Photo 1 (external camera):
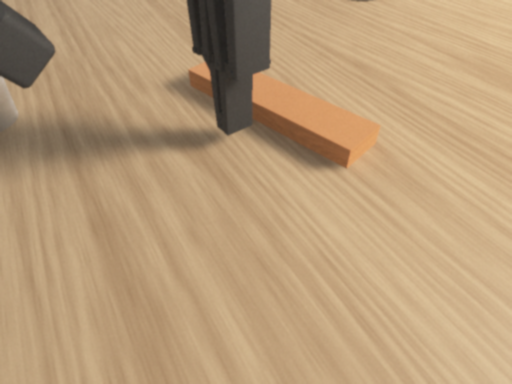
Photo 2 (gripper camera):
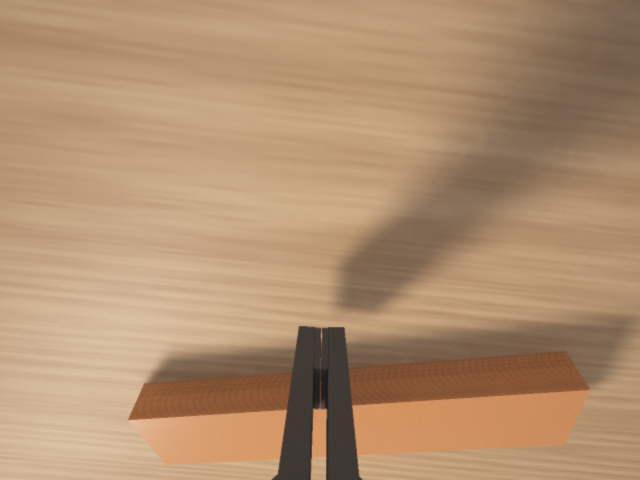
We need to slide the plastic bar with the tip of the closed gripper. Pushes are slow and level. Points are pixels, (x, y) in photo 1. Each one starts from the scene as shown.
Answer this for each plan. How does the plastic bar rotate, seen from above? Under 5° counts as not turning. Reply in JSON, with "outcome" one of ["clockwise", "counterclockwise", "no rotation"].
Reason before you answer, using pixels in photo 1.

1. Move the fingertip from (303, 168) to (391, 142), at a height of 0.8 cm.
Center of mass: (273, 102)
Looking along the push, its line passes 8.5 cm right of the center of mass.
Pushing on the right turns it counterclockwise.
Answer: {"outcome": "counterclockwise"}

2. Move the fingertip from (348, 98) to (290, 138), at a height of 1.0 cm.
Center of mass: (273, 102)
Looking along the push, its line passes 4.5 cm left of the center of mass.
Pushing on the left turns it clockwise.
Answer: {"outcome": "clockwise"}

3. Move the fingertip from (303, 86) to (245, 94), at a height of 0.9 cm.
Center of mass: (273, 102)
Looking along the push, its line passes 1.9 cm right of the center of mass.
Pushing on the right turns it counterclockwise.
Answer: {"outcome": "counterclockwise"}

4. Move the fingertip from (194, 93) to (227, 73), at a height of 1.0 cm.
Center of mass: (273, 102)
Looking along the push, its line passes 6.5 cm left of the center of mass.
Pushing on the left turns it clockwise.
Answer: {"outcome": "clockwise"}

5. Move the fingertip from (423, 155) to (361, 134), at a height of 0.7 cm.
Center of mass: (273, 102)
The line of the push goes through the center of mass.
That leaves almost no lever to turn it.
Answer: {"outcome": "no rotation"}

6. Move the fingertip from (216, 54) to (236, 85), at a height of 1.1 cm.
Center of mass: (273, 102)
Looking along the push, its line passes 2.3 cm right of the center of mass.
Pushing on the right turns it counterclockwise.
Answer: {"outcome": "counterclockwise"}

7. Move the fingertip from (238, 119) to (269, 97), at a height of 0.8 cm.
Center of mass: (273, 102)
Looking along the push, its line passes 0.8 cm left of the center of mass.
Pushing on the left turns it clockwise.
Answer: {"outcome": "clockwise"}

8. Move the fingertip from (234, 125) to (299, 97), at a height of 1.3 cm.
Center of mass: (273, 102)
Looking along the push, its line passes 1.2 cm right of the center of mass.
Pushing on the right turns it counterclockwise.
Answer: {"outcome": "counterclockwise"}
